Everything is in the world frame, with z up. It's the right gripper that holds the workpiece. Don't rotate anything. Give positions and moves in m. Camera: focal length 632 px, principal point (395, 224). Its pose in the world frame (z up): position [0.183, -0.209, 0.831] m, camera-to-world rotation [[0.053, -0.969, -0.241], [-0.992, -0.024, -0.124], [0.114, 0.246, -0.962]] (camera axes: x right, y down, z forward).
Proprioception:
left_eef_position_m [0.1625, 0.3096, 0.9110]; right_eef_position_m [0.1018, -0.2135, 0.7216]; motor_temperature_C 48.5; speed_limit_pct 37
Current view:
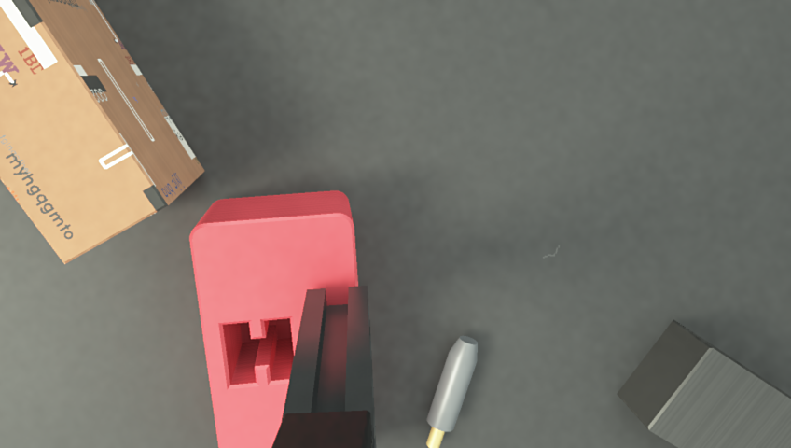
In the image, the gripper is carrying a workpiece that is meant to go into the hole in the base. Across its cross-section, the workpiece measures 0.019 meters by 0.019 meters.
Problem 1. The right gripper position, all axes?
[0.1018, -0.2135, 0.7216]
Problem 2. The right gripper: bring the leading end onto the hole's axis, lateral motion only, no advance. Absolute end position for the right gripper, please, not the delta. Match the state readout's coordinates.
[0.0870, -0.1883, 0.7216]
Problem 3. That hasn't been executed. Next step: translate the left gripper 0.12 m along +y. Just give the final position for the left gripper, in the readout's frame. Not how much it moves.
[0.1625, 0.4296, 0.9110]
